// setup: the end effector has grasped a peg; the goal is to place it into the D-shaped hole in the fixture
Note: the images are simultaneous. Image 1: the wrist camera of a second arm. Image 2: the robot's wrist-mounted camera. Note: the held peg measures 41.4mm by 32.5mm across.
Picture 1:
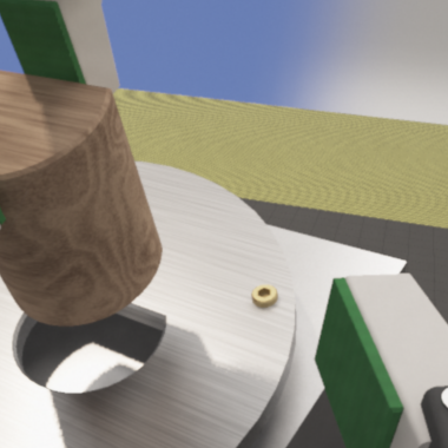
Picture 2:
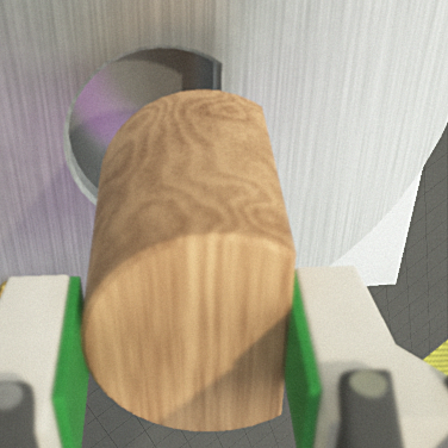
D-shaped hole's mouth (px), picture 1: [87, 328]
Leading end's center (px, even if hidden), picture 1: [85, 264]
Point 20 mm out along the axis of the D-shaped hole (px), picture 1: [68, 277]
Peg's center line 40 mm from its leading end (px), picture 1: [32, 144]
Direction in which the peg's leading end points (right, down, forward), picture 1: [0.30, 0.57, 0.77]
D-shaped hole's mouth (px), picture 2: [162, 144]
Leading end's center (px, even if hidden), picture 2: [200, 185]
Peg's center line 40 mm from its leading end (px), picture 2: [210, 309]
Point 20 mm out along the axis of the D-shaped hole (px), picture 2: [169, 189]
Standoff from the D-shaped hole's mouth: 19 mm
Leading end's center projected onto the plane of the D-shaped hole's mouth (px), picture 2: [191, 143]
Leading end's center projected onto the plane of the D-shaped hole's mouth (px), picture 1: [102, 312]
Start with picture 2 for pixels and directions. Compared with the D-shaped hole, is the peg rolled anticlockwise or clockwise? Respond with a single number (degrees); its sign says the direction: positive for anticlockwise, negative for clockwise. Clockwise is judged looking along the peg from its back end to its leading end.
1
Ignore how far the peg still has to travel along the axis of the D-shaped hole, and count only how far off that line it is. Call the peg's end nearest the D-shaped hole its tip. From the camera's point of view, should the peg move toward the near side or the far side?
Toward the near side.
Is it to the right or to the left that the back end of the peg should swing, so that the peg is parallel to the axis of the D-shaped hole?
Right
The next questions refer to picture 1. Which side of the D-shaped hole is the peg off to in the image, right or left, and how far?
Right, 5 mm
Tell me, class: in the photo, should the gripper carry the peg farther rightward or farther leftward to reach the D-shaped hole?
It should carry it farther leftward.
